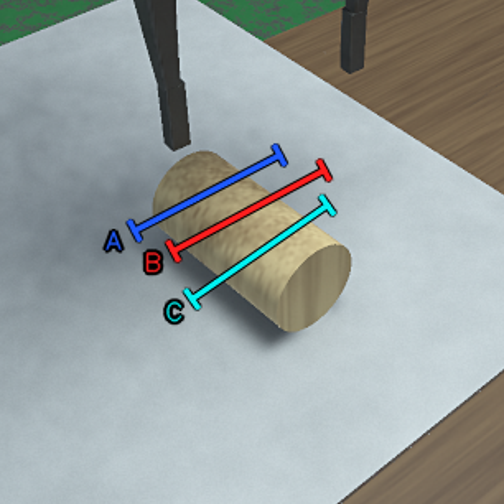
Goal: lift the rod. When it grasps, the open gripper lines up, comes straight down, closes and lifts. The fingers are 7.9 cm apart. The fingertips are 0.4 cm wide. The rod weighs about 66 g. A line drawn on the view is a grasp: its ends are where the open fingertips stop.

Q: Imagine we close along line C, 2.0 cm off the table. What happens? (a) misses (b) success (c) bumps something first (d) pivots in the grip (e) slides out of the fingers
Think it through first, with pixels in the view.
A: Open fingertips: [192, 299] and [327, 205]
Way in: clear.
The fingers overlap it by 2.2 cm from their tips.
Width at the pads: 4.1 cm
Once gripped, the pads press on it head-on.
Weight: about 66 g
Center of mass: [249, 237], 0.9 cm horizontally from the middle of where it's gripped
The pads can hold that.
Answer: b
